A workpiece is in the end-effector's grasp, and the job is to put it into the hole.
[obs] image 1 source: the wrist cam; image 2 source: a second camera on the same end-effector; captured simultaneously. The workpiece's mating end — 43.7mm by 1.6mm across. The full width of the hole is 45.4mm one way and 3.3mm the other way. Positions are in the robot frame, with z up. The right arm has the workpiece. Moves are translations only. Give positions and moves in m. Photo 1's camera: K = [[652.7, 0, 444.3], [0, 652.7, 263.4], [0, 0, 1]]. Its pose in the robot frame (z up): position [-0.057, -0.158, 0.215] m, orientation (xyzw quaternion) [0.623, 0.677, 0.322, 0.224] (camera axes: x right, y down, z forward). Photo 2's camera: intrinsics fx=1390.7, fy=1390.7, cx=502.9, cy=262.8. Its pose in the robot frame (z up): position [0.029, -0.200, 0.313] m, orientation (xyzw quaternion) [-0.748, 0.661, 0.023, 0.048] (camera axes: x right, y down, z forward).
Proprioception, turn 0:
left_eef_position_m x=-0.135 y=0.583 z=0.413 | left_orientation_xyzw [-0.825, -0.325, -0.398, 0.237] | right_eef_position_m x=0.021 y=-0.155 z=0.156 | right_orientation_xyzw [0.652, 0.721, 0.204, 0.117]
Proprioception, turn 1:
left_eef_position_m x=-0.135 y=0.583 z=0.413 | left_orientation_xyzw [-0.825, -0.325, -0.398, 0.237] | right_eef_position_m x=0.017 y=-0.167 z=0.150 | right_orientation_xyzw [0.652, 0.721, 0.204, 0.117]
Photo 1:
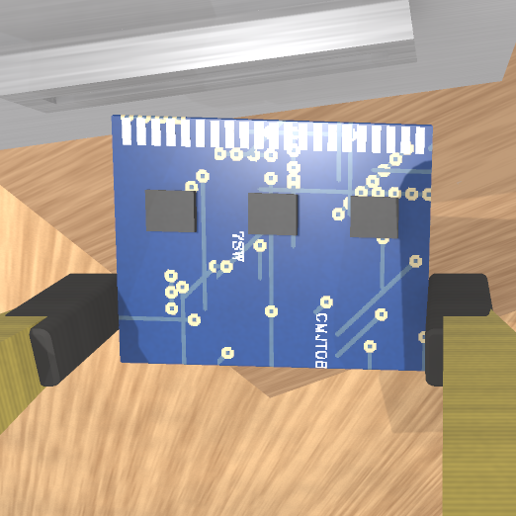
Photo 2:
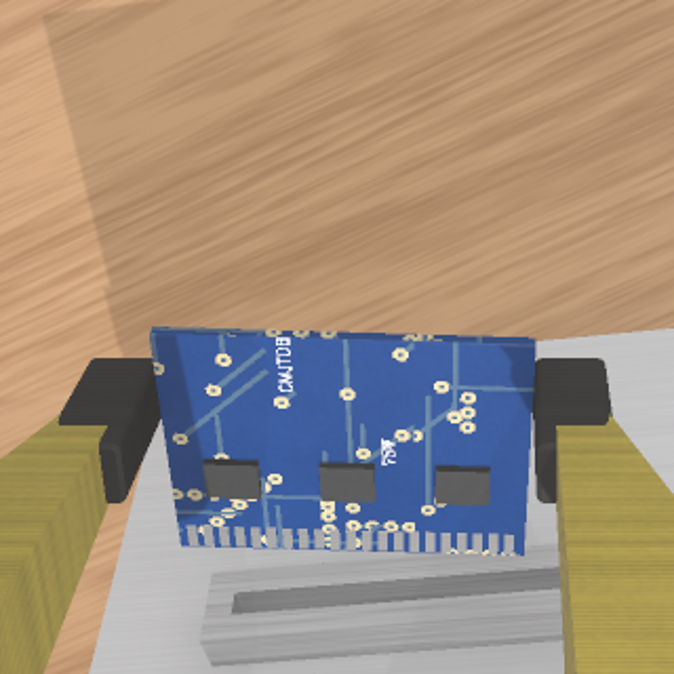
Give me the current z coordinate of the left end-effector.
0.413 m
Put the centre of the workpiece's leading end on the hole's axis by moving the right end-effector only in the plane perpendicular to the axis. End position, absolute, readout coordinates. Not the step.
x=0.016 y=-0.173 z=0.152
